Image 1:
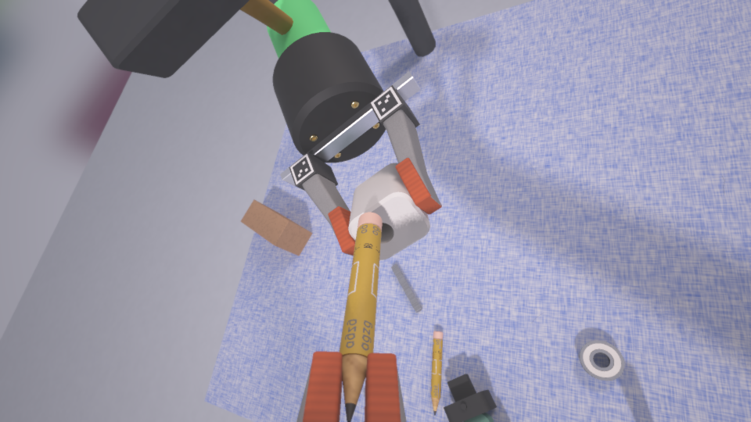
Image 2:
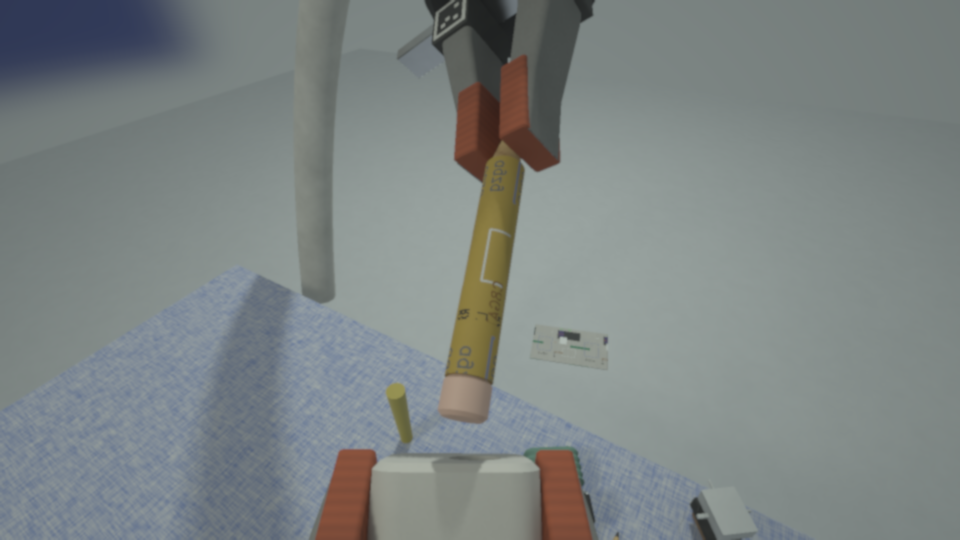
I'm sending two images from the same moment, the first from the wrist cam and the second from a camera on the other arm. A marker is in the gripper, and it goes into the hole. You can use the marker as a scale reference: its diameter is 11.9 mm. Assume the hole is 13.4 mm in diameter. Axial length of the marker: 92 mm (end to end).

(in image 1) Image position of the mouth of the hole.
(381, 233)
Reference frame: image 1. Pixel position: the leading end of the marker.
(370, 220)
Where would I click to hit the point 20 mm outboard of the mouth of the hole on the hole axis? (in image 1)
(382, 254)
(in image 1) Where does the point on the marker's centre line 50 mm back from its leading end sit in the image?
(361, 303)
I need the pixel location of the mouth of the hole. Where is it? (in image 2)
(474, 457)
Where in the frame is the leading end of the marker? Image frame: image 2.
(461, 419)
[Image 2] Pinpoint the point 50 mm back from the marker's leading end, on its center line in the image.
(493, 235)
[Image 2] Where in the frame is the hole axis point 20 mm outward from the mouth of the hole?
(475, 378)
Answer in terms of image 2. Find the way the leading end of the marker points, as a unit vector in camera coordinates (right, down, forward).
[-0.17, 0.89, -0.42]
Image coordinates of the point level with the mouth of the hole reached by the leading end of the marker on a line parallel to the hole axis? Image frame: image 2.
(461, 463)
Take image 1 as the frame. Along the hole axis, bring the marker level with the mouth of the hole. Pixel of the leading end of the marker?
(370, 211)
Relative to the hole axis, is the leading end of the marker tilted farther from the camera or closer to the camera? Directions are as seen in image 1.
Closer
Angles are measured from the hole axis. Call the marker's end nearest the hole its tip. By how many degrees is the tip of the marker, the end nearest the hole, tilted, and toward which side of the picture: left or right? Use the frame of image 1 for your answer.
3° to the right
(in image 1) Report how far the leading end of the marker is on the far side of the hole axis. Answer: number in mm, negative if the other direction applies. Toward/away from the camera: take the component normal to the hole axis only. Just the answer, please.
-13.5
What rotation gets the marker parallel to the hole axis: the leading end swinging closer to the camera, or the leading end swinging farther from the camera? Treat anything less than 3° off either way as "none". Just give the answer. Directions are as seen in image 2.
Farther
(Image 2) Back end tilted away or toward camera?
away
